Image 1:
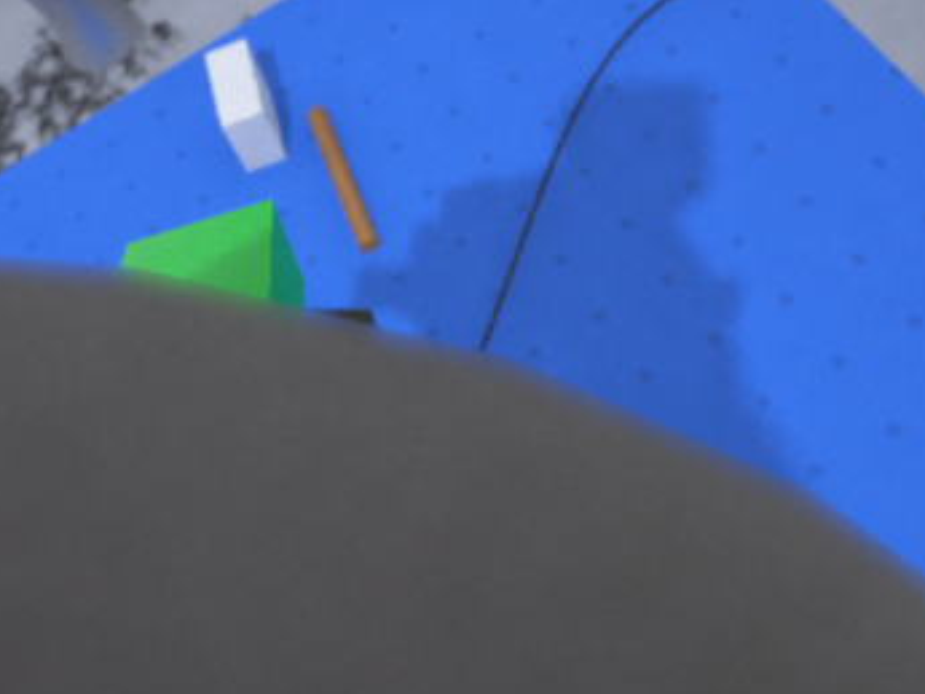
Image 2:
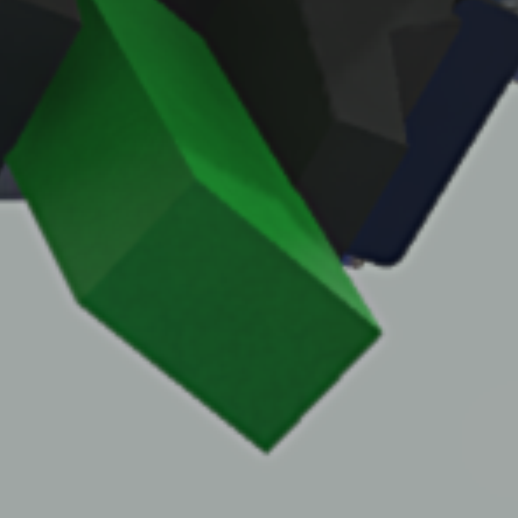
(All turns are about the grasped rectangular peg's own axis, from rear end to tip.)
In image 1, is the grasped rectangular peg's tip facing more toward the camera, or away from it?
away

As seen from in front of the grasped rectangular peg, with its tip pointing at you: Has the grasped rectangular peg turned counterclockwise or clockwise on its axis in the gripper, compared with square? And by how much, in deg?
18.4 deg clockwise

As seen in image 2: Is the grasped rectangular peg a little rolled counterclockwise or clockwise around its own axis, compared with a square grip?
clockwise
